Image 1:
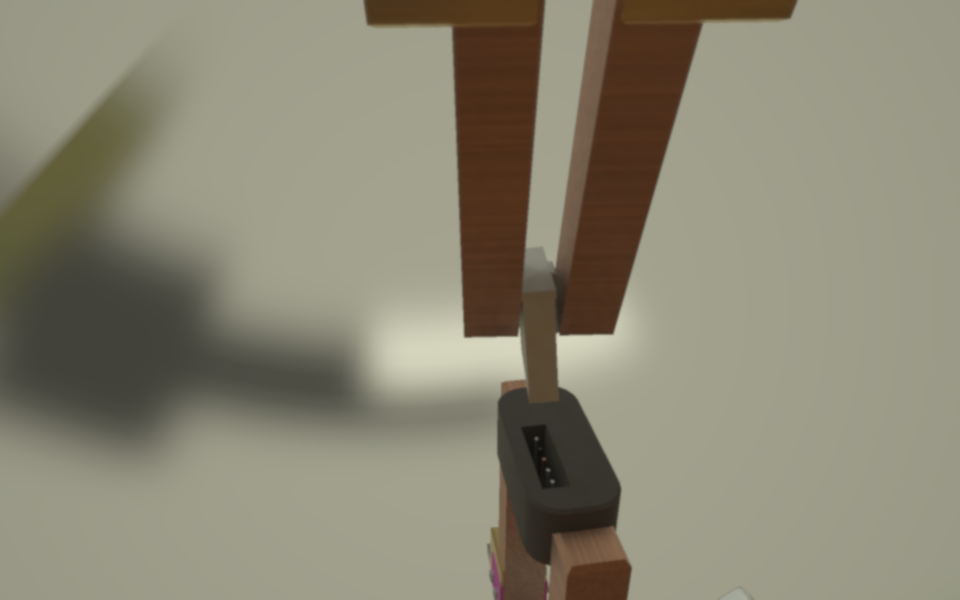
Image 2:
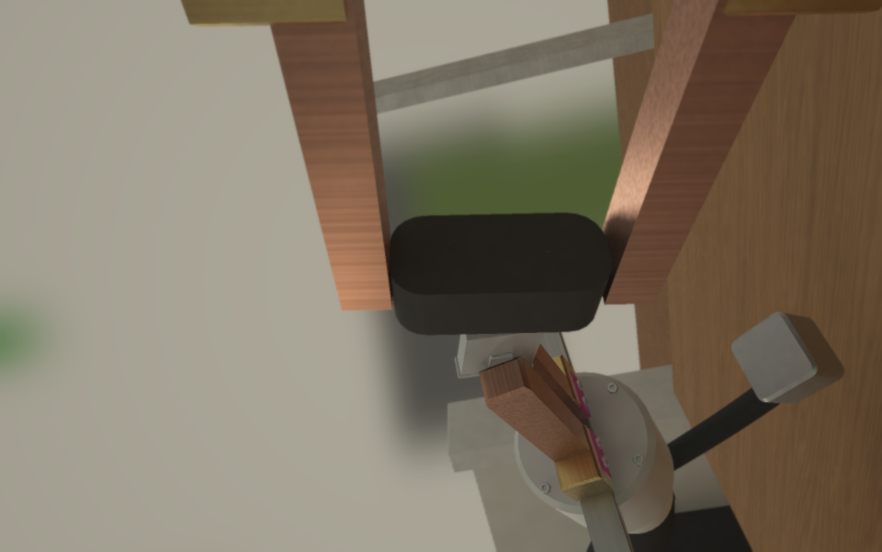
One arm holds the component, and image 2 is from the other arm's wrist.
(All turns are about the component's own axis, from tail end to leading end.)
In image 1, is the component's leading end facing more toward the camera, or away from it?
Away
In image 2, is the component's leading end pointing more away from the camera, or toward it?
Toward
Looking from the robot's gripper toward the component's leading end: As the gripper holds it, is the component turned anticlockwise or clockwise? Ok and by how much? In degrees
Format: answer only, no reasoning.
0 degrees
